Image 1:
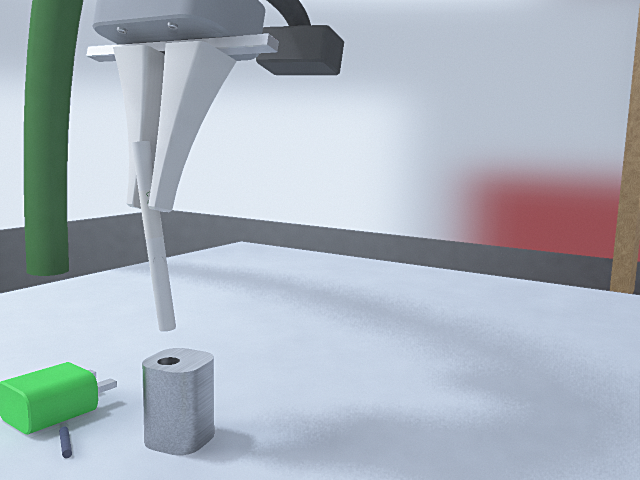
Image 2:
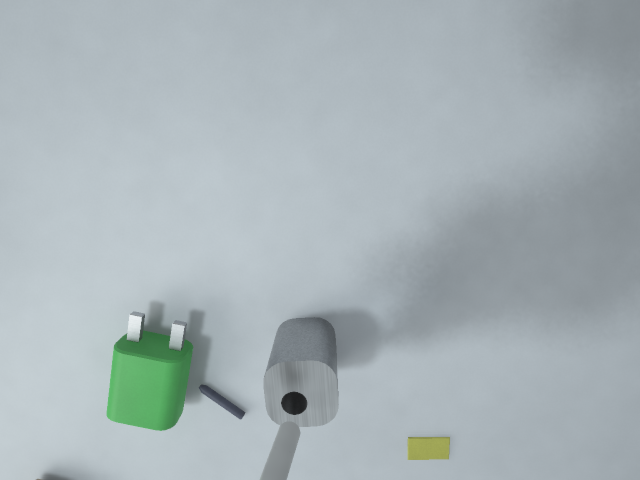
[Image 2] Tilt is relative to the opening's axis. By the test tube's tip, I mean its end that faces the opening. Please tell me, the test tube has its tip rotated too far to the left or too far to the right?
Too far to the right.
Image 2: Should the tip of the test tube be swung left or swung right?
It should be swung left.
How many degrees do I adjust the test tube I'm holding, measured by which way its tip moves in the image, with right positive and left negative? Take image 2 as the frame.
-8°
